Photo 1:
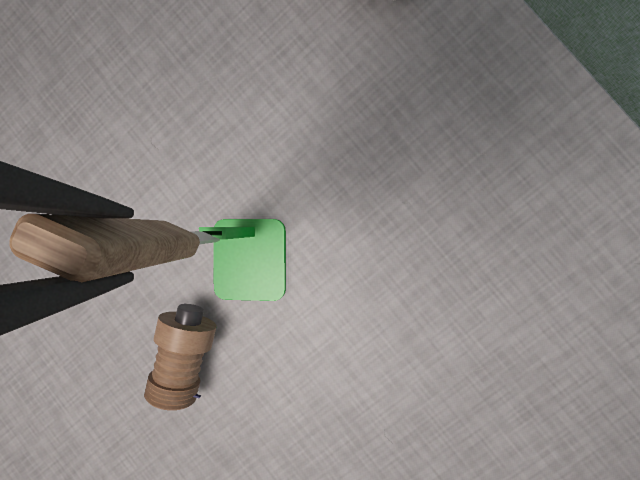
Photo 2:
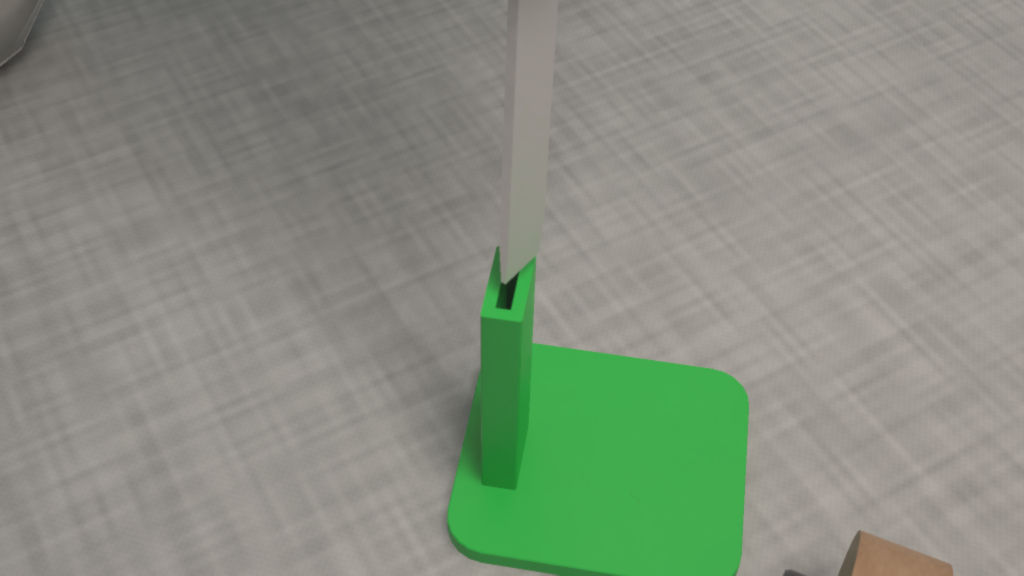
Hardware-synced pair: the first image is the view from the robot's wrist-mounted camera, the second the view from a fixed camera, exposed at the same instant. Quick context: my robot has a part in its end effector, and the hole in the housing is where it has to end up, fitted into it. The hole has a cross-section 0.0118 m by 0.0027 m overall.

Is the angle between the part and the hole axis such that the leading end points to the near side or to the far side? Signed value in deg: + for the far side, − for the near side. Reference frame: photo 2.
-9

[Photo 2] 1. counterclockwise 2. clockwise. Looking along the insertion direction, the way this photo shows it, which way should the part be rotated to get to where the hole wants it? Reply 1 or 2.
1

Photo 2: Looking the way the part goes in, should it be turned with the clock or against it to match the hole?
Against it

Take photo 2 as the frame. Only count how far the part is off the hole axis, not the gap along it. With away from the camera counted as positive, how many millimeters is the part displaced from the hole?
0.8 mm

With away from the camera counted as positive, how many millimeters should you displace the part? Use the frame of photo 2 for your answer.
-0.8 mm

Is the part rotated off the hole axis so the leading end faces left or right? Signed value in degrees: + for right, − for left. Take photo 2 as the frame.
-1

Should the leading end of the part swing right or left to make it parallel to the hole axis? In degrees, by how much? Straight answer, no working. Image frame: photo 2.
right, 1°

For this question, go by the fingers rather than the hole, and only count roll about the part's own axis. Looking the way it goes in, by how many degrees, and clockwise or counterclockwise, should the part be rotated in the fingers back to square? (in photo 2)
It should be rotated 24° counterclockwise back to square.

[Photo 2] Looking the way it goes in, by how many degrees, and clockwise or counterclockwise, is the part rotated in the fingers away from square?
It's rotated 24° clockwise away from square.

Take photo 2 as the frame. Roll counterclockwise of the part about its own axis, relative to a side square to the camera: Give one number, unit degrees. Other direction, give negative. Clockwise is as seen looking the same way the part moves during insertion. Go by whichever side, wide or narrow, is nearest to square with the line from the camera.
-31

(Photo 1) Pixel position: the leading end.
[211, 236]

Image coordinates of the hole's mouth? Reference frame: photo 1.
[212, 233]

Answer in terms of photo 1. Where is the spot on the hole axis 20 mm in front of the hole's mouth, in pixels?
[196, 234]

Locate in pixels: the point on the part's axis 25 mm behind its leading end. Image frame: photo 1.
[198, 237]

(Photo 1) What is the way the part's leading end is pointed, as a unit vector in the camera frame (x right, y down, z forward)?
[-0.02, -0.03, 1.00]

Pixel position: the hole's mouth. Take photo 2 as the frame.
[509, 282]

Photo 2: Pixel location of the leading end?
[520, 267]

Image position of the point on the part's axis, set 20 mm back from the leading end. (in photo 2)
[525, 169]

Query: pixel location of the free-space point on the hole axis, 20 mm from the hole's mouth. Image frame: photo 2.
[510, 200]

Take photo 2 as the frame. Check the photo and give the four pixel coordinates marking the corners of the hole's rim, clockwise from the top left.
[507, 256], [522, 258], [511, 310], [495, 308]

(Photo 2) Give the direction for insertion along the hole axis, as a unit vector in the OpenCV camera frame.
[-0.02, 0.65, 0.76]

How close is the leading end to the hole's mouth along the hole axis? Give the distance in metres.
0.0032 m

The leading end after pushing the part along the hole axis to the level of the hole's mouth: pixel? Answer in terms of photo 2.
[519, 279]

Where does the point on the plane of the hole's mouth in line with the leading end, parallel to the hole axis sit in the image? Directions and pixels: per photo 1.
[213, 236]
